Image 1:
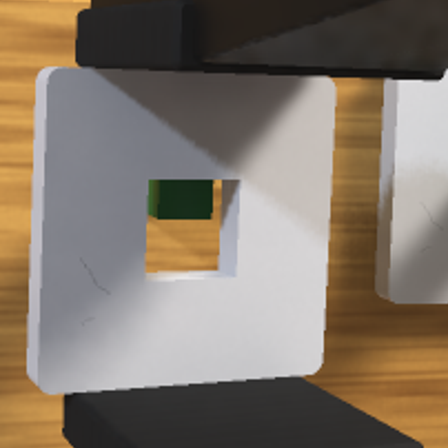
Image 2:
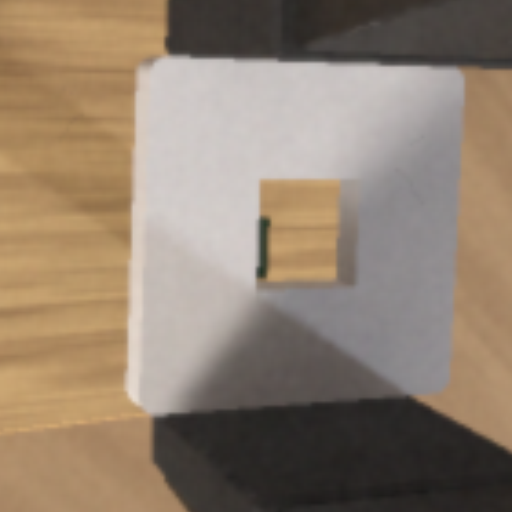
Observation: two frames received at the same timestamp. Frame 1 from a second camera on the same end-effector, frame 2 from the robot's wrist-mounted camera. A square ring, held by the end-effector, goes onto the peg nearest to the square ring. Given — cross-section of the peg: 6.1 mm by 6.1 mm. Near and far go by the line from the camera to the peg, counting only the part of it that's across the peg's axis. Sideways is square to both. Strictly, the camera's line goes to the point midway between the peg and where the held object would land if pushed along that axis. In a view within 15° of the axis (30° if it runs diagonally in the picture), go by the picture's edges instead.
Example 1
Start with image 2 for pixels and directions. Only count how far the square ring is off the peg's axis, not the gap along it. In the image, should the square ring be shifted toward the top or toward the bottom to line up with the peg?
Toward the bottom
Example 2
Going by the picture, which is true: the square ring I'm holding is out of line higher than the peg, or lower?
higher
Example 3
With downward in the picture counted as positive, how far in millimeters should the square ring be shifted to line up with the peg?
+3.4 mm
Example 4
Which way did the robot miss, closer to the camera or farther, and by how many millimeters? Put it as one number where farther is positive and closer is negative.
+1.4 mm
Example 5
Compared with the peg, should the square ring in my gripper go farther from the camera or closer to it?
It should go closer to the camera.
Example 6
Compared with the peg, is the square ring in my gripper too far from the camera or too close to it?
It's too far from the camera.
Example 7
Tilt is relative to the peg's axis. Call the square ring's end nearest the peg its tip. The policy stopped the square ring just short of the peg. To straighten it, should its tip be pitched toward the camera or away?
Its tip should be pitched toward the camera.
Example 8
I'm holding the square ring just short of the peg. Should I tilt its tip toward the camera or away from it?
Toward the camera.
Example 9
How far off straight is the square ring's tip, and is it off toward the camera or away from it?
7°, away from the camera
